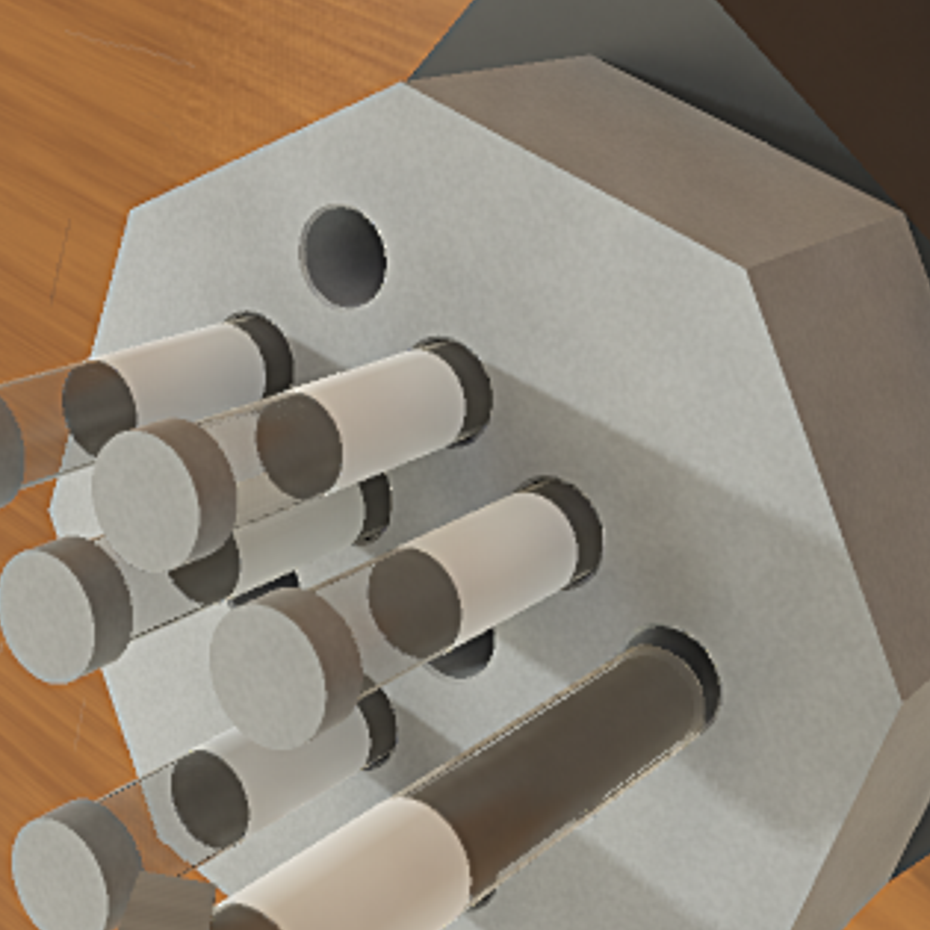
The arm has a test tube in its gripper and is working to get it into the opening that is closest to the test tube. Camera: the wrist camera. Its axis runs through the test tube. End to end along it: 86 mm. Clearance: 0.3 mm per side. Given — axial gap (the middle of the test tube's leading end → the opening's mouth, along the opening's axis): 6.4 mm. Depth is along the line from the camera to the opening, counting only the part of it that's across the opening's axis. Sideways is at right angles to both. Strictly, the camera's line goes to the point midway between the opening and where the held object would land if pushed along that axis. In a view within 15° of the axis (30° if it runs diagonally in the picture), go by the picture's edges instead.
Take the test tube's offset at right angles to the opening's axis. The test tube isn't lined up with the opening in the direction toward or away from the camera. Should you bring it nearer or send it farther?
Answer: Farther
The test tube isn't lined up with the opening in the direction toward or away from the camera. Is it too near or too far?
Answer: Too near
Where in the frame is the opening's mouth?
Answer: (667, 681)
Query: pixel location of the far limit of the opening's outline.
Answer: (630, 706)
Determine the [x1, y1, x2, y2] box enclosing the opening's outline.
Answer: [619, 628, 717, 735]
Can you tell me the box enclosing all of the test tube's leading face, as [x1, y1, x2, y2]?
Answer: [616, 647, 703, 742]
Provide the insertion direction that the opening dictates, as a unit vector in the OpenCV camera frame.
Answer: [0.60, -0.15, 0.79]
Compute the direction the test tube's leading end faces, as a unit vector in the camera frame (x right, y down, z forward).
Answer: [0.59, -0.15, 0.79]
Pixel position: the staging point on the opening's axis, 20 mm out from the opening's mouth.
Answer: (567, 749)
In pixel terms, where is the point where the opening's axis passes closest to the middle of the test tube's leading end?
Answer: (637, 702)
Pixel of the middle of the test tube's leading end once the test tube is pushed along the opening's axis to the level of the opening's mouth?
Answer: (689, 674)
